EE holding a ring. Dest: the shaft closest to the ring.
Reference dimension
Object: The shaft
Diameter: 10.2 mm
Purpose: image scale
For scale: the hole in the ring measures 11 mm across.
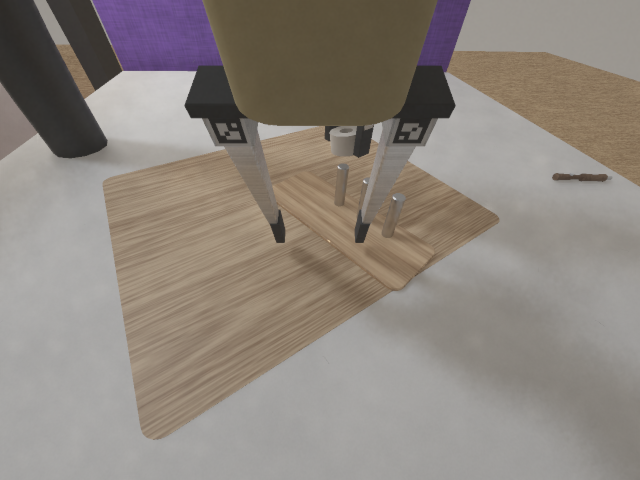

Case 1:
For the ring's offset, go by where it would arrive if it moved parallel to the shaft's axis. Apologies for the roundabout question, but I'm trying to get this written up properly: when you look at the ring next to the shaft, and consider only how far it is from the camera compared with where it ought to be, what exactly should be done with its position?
Move it closer to the camera

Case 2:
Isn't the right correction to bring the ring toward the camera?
Yes

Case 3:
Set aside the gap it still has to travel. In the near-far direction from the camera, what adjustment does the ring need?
Move it nearer the camera.

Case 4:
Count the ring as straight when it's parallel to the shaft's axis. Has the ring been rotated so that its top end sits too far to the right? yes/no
no

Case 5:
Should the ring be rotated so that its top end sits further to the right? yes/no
yes

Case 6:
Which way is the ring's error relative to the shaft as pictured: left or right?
Right

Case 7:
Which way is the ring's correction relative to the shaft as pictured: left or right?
Left

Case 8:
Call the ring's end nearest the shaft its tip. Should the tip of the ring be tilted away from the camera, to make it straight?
Yes

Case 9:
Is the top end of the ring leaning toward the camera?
No
